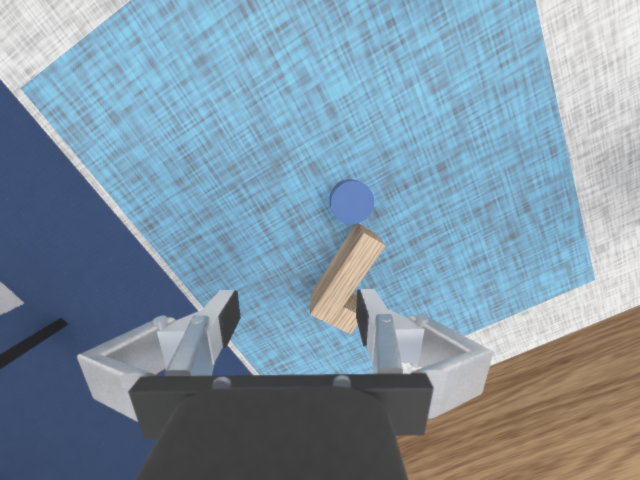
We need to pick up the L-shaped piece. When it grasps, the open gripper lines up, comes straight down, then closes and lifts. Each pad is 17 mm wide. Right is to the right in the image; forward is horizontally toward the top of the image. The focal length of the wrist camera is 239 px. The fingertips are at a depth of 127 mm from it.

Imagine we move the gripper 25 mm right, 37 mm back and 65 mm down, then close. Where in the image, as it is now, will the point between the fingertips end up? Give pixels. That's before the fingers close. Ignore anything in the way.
(334, 297)

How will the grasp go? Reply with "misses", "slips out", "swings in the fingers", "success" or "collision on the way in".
success
